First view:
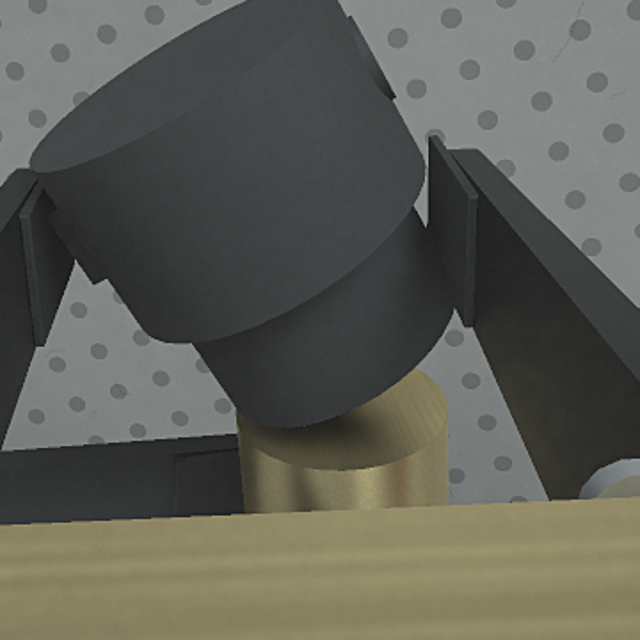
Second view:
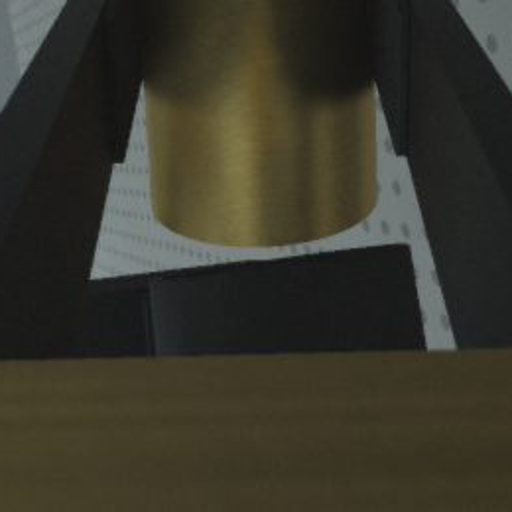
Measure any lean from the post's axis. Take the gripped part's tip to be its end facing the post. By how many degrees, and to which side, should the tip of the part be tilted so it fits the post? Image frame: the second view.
5° to the right
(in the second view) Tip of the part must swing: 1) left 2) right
2
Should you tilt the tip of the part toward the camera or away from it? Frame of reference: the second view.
toward
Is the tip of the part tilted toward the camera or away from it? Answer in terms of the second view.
away
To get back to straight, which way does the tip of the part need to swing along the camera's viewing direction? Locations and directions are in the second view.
Toward the camera
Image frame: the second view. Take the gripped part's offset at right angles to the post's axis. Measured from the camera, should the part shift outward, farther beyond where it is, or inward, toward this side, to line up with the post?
Inward
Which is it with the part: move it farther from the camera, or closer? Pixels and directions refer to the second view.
Move it closer to the camera, 1.1 mm.
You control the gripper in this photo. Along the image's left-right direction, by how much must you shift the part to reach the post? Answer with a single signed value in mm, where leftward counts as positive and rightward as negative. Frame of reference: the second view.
+1.3 mm
